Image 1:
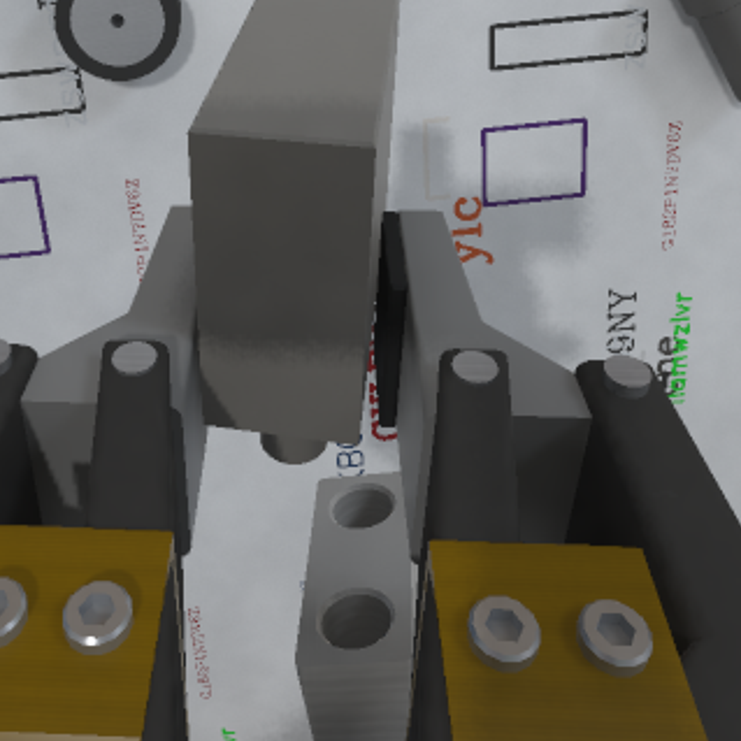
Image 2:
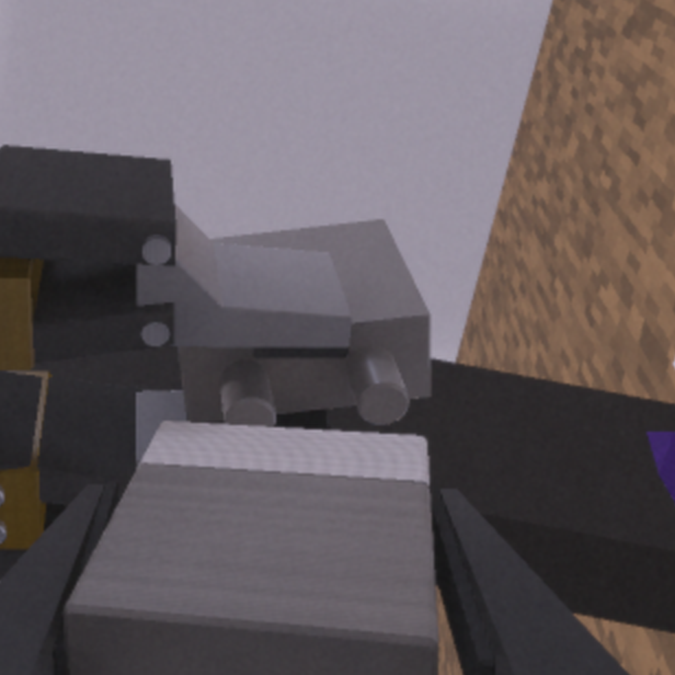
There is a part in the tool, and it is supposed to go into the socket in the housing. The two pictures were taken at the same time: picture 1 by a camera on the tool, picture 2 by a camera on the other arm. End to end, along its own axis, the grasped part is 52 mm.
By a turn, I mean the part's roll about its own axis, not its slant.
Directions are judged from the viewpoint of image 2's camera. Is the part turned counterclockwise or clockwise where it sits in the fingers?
counterclockwise
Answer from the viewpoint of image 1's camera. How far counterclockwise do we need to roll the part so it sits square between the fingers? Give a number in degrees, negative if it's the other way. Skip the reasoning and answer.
+7
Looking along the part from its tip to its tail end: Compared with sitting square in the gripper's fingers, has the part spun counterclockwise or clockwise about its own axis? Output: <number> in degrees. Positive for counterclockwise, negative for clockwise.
+7
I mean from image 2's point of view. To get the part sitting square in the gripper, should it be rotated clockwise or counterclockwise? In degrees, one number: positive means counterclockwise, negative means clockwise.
-7
